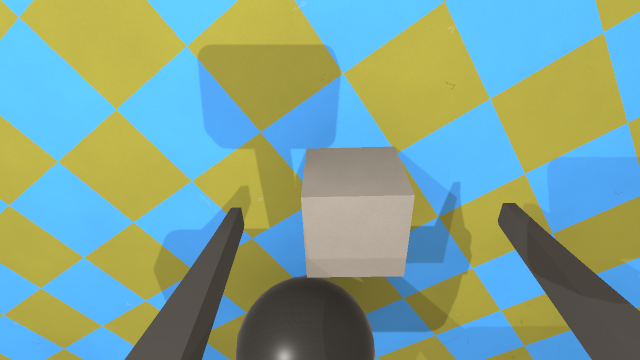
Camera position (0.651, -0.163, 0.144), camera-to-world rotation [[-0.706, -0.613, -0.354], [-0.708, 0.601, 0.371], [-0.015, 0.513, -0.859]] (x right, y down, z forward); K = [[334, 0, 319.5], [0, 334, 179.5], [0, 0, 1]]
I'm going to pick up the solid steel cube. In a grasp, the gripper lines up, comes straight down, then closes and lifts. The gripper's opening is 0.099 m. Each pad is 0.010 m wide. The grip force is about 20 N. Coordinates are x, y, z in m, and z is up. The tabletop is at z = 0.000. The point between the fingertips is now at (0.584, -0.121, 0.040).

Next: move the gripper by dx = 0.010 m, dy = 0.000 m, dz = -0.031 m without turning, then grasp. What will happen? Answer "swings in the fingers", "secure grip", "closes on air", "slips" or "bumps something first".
secure grip

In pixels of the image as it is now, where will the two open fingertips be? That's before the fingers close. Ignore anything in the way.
(239, 161) and (457, 157)
